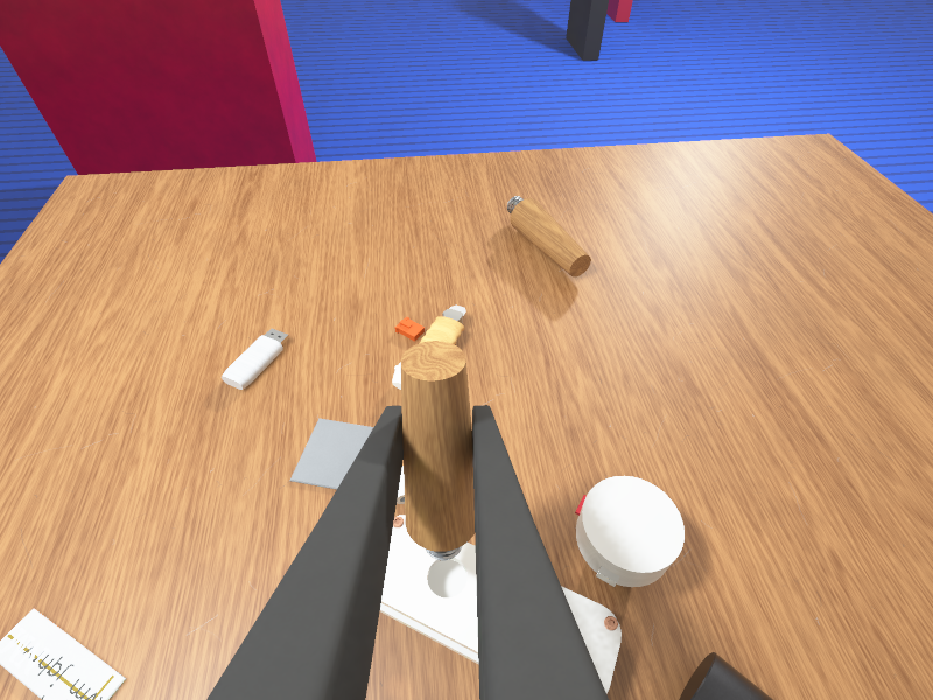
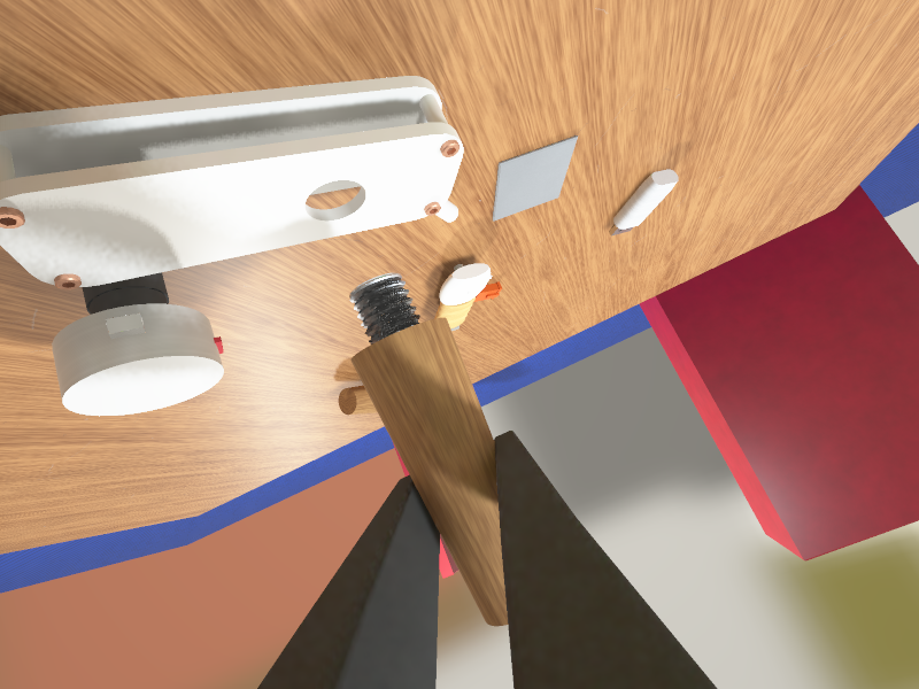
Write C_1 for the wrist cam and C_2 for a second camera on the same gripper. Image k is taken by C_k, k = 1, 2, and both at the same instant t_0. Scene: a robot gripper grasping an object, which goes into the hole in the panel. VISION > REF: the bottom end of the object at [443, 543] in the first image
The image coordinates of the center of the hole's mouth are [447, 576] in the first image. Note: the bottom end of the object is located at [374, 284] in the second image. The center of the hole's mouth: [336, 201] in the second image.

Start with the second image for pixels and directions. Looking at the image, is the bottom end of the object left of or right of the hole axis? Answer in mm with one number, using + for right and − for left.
+1.5
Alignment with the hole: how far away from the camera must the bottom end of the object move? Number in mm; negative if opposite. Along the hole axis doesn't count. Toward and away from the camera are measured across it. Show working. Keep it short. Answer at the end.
The second image: tip at [374, 284], hole at [336, 201]
The first image: tip at [443, 543], hole at [447, 576]
Let g be the gap along the axis, d the offset away from the second image's camera, and s the offset to the right in the second image
s ≈ 1.5 mm
In the second image it looks 23.7 mm out along the axis: 0.82 g + 0.58 d = 23.7
In the first image it looks 12.2 mm out along the axis: 0.32 g + 0.9 d + 0.28 s = 12.2
Solving: g = 26.2 mm, d = 3.8 mm
So: -3.8
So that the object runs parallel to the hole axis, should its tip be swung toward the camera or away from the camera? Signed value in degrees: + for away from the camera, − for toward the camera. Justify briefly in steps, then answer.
If it were straight, the object would be seen about 64° from end-on
It's seen about 75° from end-on
Its back end leans 75 - 64 = 11° away from the camera, so its tip points toward the camera
So: +11
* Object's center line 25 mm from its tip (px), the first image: [441, 504]
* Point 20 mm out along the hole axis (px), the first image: [445, 559]
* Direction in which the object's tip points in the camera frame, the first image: [0.00, 0.80, 0.60]
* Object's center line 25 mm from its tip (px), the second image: [412, 367]
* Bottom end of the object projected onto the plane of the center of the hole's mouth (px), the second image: [344, 206]
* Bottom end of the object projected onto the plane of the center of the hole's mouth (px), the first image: [445, 567]
